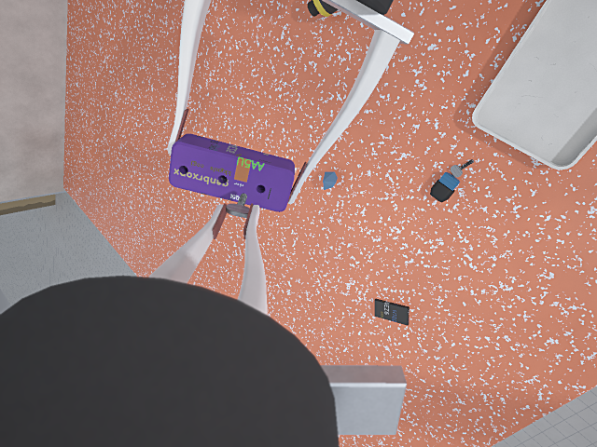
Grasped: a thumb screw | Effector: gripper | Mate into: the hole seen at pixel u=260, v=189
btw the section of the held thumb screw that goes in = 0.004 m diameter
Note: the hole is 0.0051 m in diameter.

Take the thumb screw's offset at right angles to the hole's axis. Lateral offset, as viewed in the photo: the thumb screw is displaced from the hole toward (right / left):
Left
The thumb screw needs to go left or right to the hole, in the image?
Right
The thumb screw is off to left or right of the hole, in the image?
Left
